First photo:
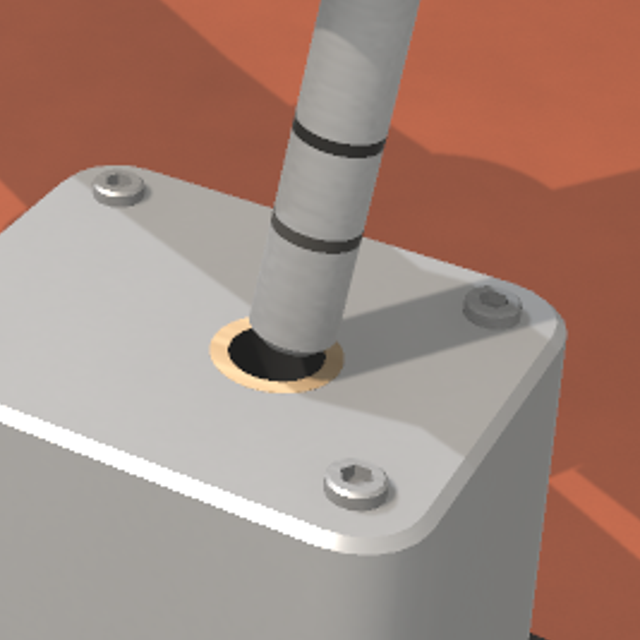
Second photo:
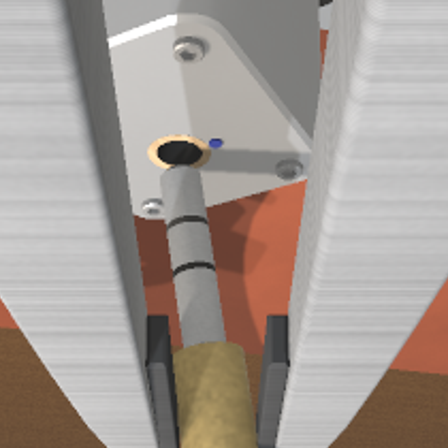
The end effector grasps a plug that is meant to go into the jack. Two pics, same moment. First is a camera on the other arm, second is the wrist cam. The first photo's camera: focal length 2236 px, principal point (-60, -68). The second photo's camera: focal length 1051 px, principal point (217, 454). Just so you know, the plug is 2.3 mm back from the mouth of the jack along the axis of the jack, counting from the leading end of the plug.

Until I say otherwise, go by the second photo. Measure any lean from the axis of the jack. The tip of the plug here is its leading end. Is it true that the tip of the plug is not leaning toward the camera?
No

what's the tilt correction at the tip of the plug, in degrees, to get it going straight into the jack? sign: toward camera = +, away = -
-3°

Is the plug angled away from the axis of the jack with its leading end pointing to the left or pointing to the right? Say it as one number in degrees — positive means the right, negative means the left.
-8

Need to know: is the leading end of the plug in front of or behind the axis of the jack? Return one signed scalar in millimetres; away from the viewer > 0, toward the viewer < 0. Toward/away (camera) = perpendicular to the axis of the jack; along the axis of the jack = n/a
1.5

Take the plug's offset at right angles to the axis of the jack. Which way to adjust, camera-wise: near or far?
Near.
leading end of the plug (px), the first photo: (290, 338)
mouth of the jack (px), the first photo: (276, 353)
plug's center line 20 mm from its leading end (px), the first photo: (349, 89)
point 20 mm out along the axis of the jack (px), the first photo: (291, 110)
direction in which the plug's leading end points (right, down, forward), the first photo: [-0.14, 0.91, 0.39]
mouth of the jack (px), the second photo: (179, 153)
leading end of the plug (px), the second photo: (179, 171)
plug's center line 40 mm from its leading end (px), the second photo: (216, 420)
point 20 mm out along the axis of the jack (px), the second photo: (177, 272)
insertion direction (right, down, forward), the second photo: [0.00, -0.96, 0.29]
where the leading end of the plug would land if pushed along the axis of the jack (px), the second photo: (179, 158)
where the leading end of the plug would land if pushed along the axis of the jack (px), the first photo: (288, 364)

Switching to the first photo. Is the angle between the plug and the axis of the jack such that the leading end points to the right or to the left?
left

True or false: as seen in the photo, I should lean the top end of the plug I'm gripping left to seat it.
True

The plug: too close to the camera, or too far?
Too close

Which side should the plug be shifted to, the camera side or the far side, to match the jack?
The far side, 1.2 mm.
